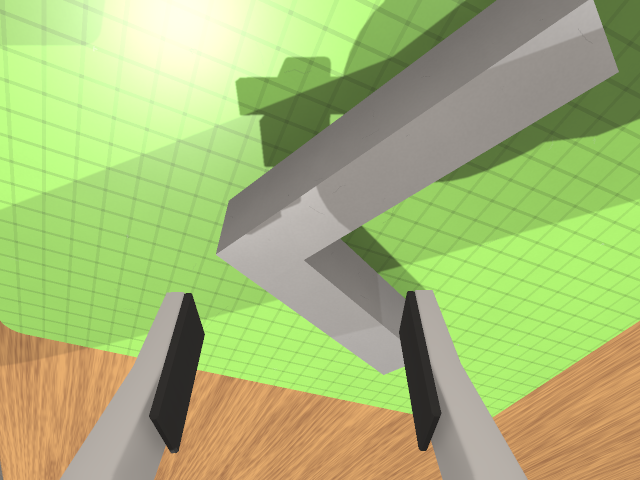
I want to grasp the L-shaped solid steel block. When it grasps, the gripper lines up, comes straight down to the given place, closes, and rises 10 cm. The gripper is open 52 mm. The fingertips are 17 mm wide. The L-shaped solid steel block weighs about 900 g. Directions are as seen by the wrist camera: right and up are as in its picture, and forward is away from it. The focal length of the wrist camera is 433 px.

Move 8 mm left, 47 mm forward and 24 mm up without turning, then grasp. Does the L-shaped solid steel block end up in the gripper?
Yes.
